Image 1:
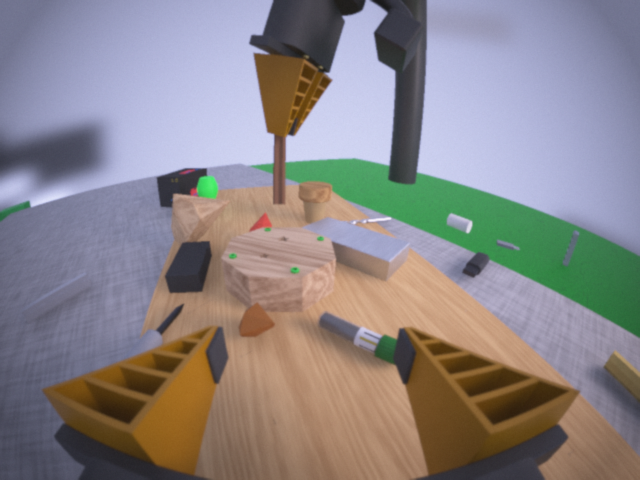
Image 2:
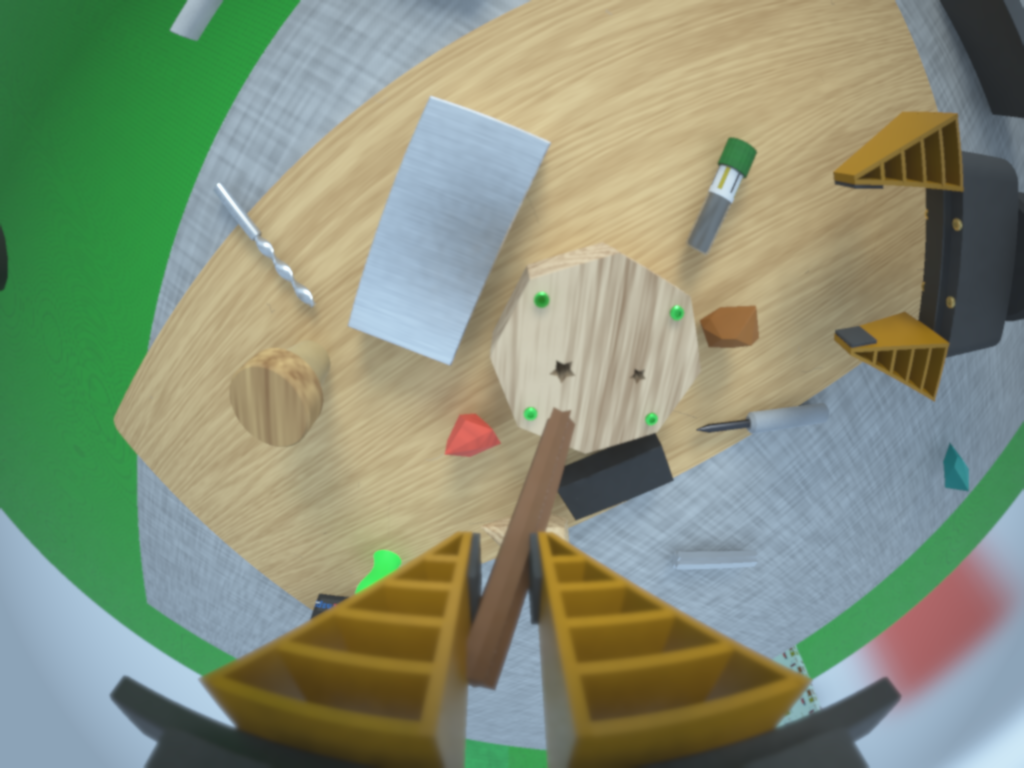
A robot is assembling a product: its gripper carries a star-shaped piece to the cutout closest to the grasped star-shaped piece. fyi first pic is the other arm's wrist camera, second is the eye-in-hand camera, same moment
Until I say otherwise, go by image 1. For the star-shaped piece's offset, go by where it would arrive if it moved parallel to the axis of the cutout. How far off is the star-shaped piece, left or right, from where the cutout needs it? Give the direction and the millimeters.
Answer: 2.5 mm left
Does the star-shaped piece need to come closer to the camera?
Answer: Yes.
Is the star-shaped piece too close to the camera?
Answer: No.
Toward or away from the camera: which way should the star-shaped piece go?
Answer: Toward the camera
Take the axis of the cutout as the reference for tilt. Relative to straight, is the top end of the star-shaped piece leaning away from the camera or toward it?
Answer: It leans 18 degrees away from the camera.
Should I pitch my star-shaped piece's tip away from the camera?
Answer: Yes.
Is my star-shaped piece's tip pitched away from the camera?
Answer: No.
